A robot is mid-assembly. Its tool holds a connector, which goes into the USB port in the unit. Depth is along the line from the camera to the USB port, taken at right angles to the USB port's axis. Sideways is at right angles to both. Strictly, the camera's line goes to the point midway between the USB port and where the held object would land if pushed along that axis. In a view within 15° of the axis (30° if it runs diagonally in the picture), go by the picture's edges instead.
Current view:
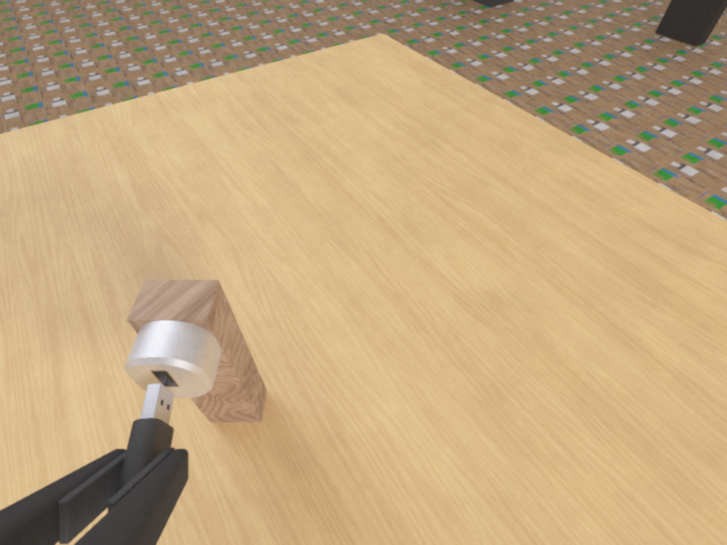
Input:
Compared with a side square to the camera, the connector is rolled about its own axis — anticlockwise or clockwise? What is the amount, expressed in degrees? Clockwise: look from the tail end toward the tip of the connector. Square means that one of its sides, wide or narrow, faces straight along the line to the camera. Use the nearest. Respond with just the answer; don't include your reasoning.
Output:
25 degrees anticlockwise
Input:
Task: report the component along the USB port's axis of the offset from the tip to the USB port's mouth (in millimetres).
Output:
4
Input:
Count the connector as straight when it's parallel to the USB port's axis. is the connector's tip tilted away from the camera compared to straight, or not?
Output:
no
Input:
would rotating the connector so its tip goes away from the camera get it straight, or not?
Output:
yes
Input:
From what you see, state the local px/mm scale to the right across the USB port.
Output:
3.0
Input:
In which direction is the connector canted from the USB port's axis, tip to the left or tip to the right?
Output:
Left
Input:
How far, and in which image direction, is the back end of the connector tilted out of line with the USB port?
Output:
7° to the right
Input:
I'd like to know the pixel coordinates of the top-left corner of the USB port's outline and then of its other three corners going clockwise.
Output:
(150, 370), (165, 370), (178, 386), (164, 386)
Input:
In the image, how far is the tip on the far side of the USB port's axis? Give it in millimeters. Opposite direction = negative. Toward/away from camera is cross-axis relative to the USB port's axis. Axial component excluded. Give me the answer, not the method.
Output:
-1
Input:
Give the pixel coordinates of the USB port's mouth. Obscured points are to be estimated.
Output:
(165, 378)
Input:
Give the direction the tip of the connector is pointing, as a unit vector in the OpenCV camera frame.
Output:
[-0.08, -0.82, 0.56]
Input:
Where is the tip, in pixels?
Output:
(161, 388)
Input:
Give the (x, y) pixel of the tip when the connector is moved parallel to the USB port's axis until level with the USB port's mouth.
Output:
(165, 377)
